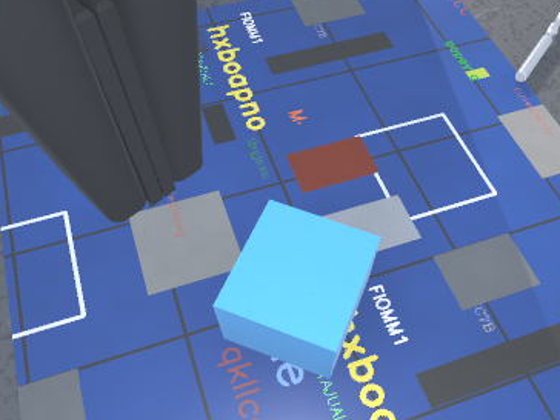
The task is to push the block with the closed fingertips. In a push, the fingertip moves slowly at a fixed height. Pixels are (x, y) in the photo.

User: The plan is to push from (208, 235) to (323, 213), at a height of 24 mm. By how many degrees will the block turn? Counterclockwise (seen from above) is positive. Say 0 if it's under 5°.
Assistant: -44
